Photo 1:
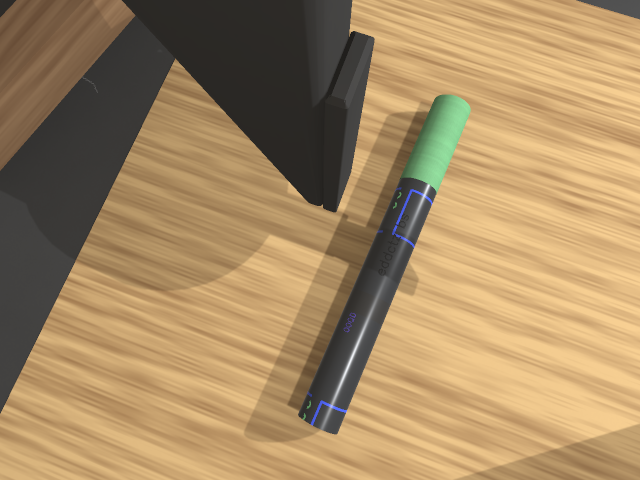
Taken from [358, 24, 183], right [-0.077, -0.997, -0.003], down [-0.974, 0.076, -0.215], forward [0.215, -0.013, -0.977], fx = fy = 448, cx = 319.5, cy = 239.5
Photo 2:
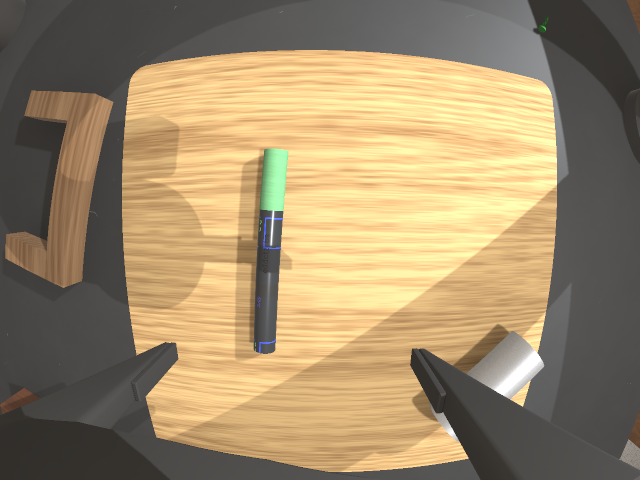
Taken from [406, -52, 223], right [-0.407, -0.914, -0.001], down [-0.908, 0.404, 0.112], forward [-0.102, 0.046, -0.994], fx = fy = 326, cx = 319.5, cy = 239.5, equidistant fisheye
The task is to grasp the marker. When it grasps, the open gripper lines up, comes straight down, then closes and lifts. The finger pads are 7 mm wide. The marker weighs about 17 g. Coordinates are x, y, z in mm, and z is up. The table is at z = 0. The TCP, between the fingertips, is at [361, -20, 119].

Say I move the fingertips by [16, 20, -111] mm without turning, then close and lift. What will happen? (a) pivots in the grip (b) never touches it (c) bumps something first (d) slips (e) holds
e
